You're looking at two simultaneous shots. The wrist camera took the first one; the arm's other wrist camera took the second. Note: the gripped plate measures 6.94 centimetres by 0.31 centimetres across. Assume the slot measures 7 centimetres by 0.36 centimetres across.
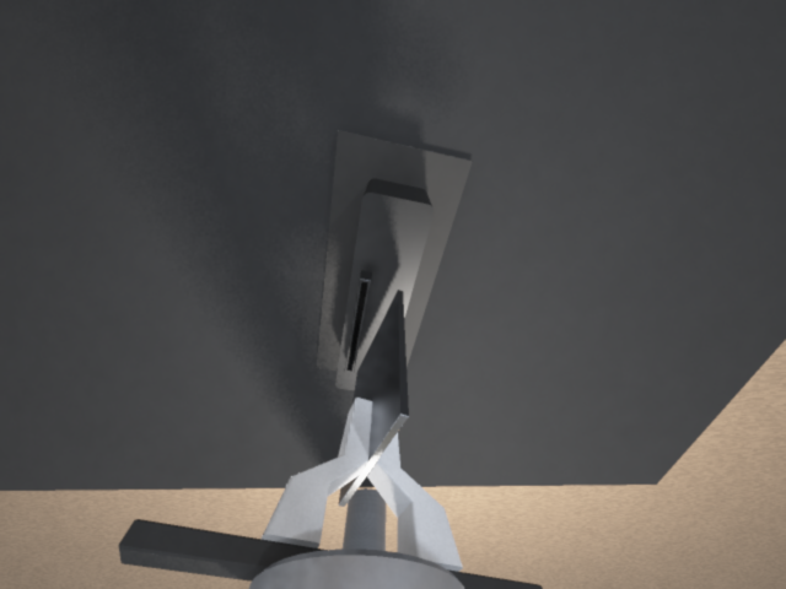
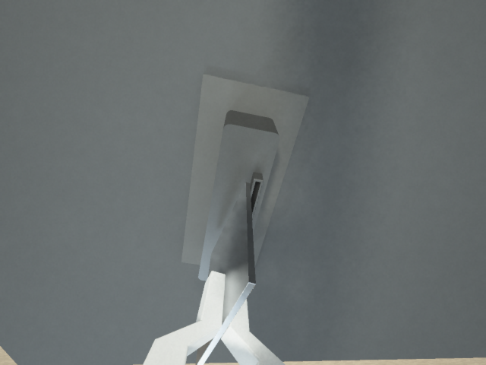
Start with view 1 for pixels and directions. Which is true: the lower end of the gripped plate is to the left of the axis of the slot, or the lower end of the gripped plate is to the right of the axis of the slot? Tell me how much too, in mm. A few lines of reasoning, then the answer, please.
Leading end at [378, 334], slot at [356, 330]
Gap along the axis ≈ 1.1 mm
Pushed straight in, it lands at [378, 333]
Its miss has a component of 21.9 px right
Scale that way ≈ 1.64 px/mm
Offset = 21.9 / 1.64 = 13.4 mm
Answer: Right, 13.4 mm
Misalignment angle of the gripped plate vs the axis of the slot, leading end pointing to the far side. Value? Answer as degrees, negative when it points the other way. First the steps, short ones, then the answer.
Leading end at [378, 334]
50 mm back along its center line: [372, 404]
If it were straight, that would be at [372, 404]
The difference has a component of 0.0 px to the far side
At about 1.39 px/mm, that's 0.0 / 1.39 = 0.0 mm
Its rear end leans asin(0.0 / 50) = 0° that way
Answer: 0
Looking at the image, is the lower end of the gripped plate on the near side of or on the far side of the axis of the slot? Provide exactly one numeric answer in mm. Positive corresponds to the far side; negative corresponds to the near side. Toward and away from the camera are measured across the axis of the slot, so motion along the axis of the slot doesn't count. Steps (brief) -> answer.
View 1: leading end at [378, 334], slot at [356, 330]
View 2: leading end at [229, 221], slot at [247, 222]
Let g be the gap along the axis, d the offset away from view 1's camera, and s the offset to the right in view 1
s ≈ 13.4 mm
In view 1 it looks 0.3 mm out along the axis: 0.64 g + 0.77 d - 0.04 s = 0.3
In view 2 it looks -1.4 mm out along the axis: 0.62 g - 0.77 d - 0.13 s = -1.4
Solving: g = 0.9 mm, d = 0.3 mm
Answer: 0.3
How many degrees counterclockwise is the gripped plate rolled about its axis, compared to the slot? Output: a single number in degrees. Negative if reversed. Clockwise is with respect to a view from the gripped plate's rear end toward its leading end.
-11
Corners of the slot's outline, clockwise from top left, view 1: [361, 281], [368, 282], [352, 371], [346, 370]
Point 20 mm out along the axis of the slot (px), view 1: [352, 354]
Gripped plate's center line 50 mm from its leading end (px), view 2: [225, 278]
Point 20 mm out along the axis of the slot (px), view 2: [247, 242]
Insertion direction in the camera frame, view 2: [0.00, -0.49, 0.87]
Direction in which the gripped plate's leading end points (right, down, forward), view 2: [0.00, -0.49, 0.87]
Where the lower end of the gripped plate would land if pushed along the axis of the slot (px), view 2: [229, 220]
